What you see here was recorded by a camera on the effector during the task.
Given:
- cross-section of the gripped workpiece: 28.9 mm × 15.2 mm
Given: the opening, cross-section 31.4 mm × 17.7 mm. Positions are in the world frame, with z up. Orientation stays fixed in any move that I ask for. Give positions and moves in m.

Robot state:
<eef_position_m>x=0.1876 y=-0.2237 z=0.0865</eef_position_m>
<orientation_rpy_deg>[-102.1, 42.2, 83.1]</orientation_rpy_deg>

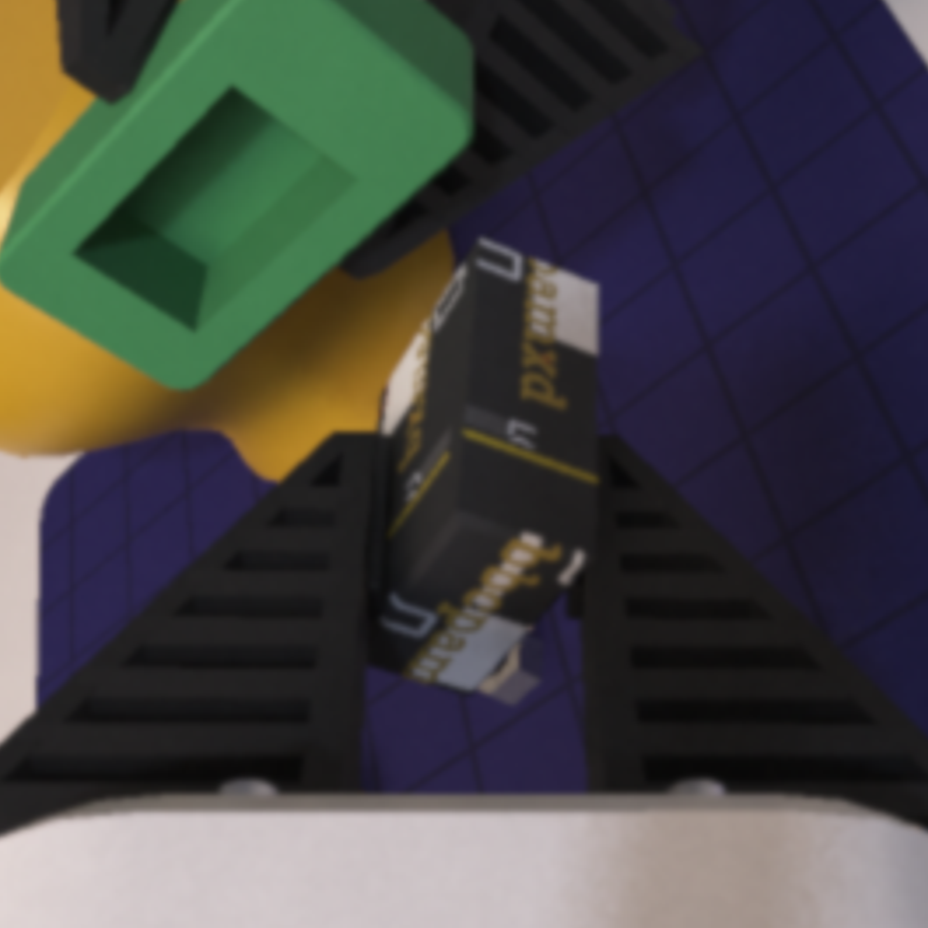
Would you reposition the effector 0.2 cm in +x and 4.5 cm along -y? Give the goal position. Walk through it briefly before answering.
Now at x=0.1876 y=-0.2237 z=0.0865
Move by x=0.0020 y=-0.0450 z=0.0000
x: 0.1876 + 0.0020 = 0.1896
y: -0.2237 - 0.0450 = -0.2687
z: 0.0865 + 0.0000 = 0.0865
Answer: x=0.1896 y=-0.2687 z=0.0865
